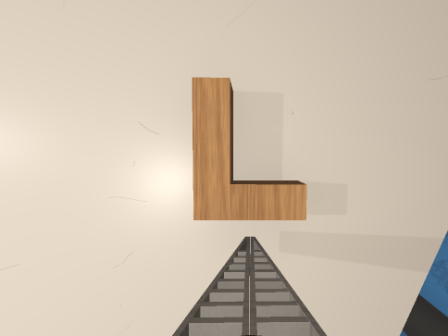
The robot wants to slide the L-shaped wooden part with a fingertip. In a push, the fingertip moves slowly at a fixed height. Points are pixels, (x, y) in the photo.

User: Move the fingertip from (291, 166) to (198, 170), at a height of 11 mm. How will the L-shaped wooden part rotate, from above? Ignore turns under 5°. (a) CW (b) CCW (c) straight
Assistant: c
